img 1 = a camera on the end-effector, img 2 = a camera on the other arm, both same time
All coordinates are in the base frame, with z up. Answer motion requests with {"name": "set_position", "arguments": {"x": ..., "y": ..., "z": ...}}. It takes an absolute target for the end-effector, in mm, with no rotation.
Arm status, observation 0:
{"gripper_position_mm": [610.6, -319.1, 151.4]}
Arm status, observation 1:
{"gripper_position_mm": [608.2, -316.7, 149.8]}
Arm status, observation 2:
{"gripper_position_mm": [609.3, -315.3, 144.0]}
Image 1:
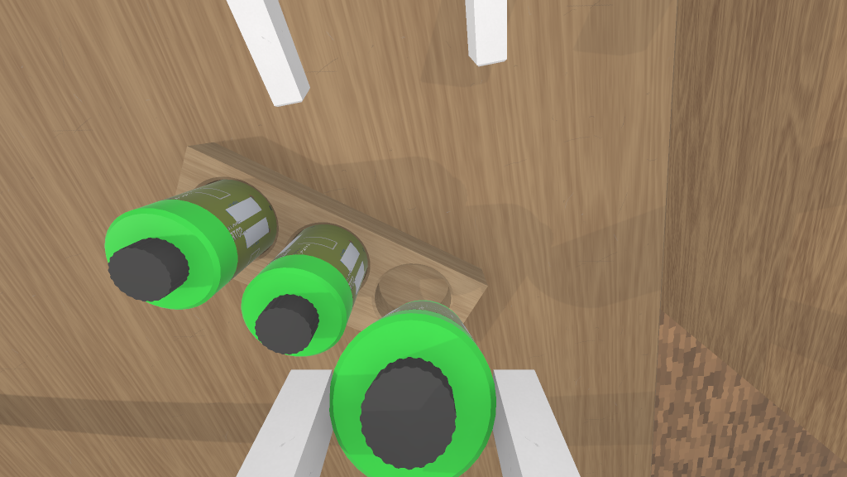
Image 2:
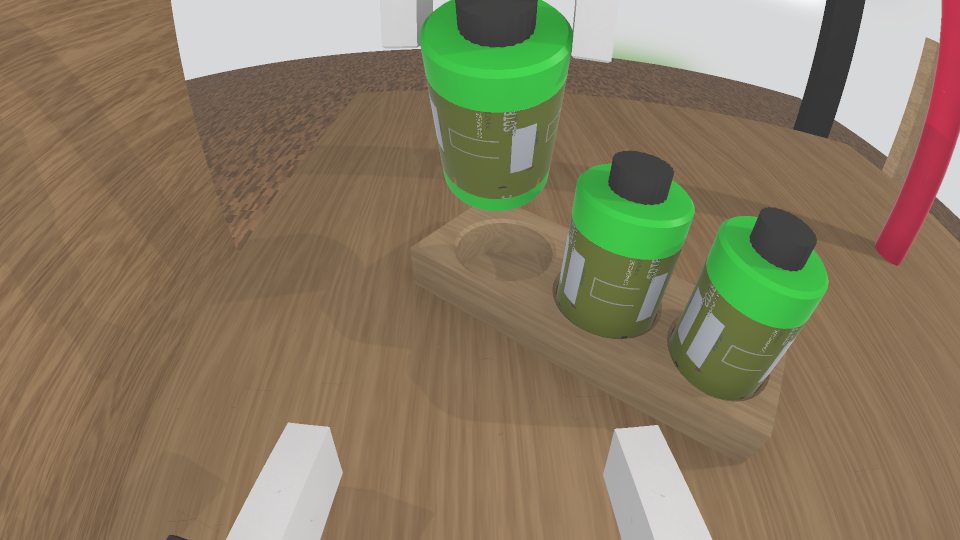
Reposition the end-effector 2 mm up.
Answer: {"name": "set_position", "arguments": {"x": 609.3, "y": -315.3, "z": 146.0}}
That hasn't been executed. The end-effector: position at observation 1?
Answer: [608.2, -316.7, 149.8]
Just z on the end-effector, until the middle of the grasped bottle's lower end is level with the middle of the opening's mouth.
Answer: {"name": "set_position", "arguments": {"x": 609.3, "y": -315.3, "z": 95.0}}
